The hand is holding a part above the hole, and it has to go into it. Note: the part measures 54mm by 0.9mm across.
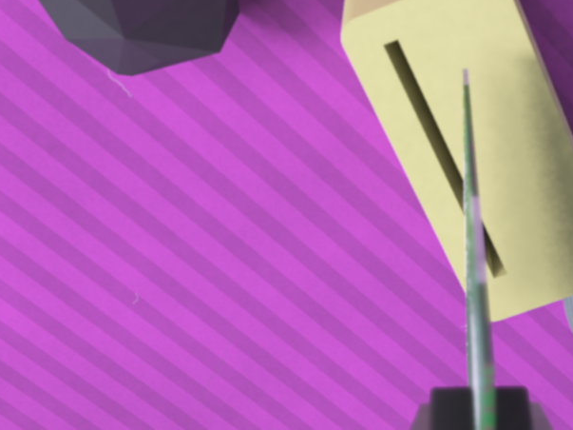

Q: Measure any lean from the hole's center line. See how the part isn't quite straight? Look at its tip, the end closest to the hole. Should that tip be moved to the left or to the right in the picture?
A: Left

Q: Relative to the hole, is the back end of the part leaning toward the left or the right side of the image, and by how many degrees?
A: Toward the left side, 2 degrees

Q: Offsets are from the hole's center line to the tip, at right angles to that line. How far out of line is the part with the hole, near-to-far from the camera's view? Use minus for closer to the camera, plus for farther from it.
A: +1.6 mm

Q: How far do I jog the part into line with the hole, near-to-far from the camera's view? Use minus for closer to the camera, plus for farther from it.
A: -1.6 mm

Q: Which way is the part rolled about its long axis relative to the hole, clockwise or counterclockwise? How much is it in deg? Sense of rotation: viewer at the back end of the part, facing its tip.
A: 21° clockwise

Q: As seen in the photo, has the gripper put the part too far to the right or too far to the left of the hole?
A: It has put it too far to the right.

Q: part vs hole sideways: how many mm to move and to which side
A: 2.2 mm, left

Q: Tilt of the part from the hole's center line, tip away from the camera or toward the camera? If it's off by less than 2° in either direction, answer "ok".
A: away

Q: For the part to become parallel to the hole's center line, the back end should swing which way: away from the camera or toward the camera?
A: away
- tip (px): (467, 215)
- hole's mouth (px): (449, 166)
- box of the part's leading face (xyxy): [462, 75, 471, 344]
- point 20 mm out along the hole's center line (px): (455, 229)
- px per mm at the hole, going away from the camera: 4.5
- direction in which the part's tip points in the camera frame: [0.01, -0.27, 0.96]
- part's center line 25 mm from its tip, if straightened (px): (479, 311)
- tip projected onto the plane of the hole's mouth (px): (461, 172)
